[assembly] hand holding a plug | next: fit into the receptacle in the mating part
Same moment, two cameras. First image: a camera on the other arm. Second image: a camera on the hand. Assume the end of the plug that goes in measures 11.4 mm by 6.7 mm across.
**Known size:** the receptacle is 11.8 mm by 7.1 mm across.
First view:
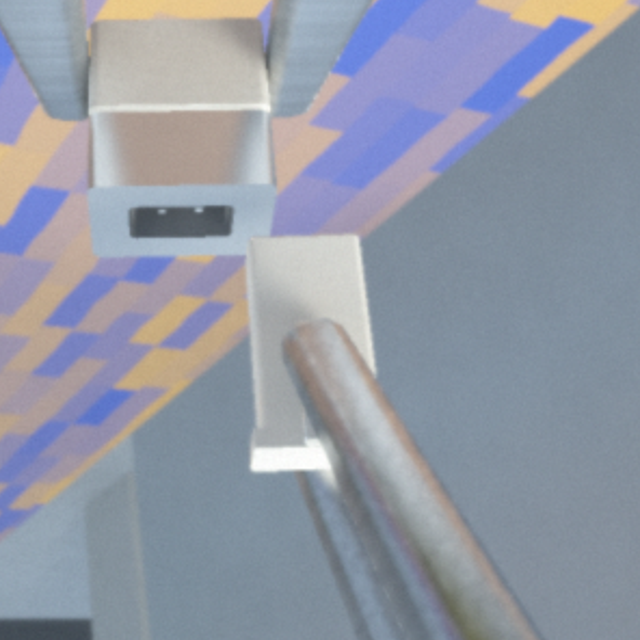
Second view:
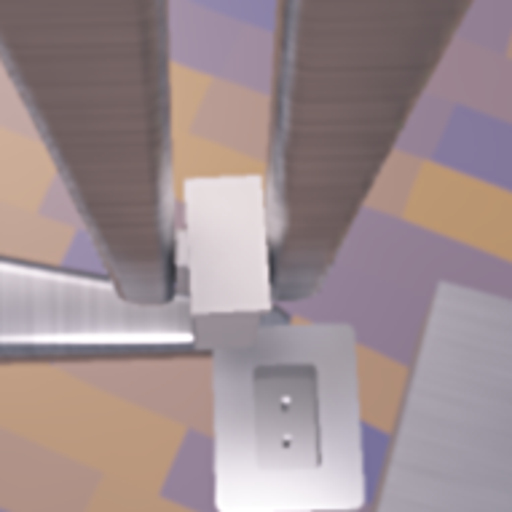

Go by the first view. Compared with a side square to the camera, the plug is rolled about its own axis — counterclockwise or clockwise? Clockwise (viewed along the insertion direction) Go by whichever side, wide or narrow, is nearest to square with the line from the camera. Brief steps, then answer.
Across its tip, its midline runs from (246, 250) to (354, 246)
Square to the camera, that would run from (246, 252) to (355, 243)
So it's rolled about 7° clockwise
Answer: clockwise

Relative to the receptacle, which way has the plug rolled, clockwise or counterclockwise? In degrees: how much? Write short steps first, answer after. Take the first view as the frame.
Across its tip, its midline runs from (246, 250) to (354, 246)
Matched to the receptacle, that would run from (246, 249) to (354, 247)
So it's rolled about 2° counterclockwise
Answer: counterclockwise, 2°

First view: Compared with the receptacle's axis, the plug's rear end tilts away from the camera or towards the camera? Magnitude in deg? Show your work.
Tip at (300, 248)
20 mm back along its center line: (318, 435)
If it were straight, that would be at (319, 432)
The difference has a component of 3.4 px away from the camera
At about 3.62 px/mm, that's 3.4 / 3.62 = 0.9 mm
Its rear end leans asin(0.9 / 20) = 3° that way, so its tip points towards the camera
Answer: away, 3°

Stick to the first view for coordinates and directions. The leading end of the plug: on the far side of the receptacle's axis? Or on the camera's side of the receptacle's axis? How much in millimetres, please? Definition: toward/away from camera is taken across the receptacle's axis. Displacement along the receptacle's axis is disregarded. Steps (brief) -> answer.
Tip at (300, 248), receptacle at (181, 222)
Gap along the axis ≈ 7.2 mm
Pushed straight in, it lands at (294, 189)
Its miss has a component of 25.5 px towards the camera
Scale that way ≈ 4.58 px/mm
Offset = 25.5 / 4.58 = 5.6 mm
Answer: camera's side, 5.6 mm
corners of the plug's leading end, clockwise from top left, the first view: (247, 235), (358, 232), (351, 260), (245, 263)
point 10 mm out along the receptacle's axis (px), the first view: (184, 302)
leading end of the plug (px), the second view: (221, 297)
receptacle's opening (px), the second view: (286, 416)
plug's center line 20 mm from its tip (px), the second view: (226, 249)
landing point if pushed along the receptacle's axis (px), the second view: (222, 311)
